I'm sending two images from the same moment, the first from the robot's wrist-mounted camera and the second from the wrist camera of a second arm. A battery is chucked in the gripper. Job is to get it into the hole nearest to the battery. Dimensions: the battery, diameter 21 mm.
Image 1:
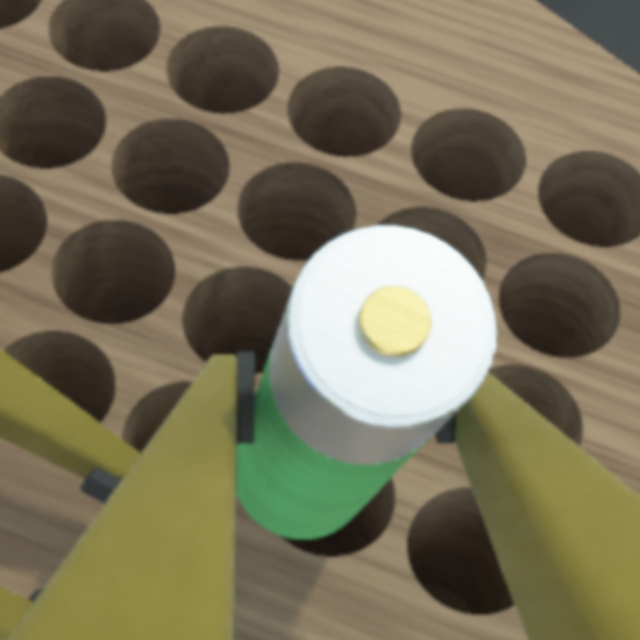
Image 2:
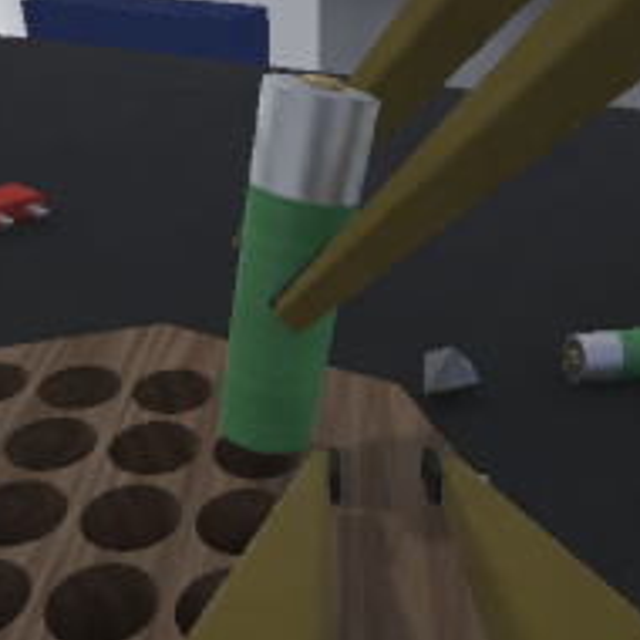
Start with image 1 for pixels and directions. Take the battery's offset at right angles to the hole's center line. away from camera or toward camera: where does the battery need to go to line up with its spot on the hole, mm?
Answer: away from camera, 1 mm
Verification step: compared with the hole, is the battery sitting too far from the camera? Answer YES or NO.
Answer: NO
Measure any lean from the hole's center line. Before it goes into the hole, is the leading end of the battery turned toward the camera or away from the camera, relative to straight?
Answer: away
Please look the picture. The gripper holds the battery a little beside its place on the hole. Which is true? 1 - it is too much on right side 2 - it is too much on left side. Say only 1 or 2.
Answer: 2
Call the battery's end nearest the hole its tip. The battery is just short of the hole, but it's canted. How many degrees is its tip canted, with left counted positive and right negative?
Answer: +6°
